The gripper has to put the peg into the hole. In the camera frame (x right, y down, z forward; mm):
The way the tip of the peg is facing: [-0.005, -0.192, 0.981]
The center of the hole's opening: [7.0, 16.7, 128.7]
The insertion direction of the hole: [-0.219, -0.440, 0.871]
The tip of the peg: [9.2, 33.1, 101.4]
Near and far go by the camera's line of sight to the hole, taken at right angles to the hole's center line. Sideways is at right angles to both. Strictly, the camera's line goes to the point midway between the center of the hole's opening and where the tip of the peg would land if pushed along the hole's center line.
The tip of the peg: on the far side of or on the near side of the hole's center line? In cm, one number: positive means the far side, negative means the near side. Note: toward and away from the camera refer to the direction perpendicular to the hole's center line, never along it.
0.05

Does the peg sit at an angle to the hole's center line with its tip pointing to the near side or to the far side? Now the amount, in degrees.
19.2° to the far side

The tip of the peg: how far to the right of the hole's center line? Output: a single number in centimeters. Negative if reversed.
-0.53

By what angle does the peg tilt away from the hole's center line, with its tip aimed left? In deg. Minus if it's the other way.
-5.6
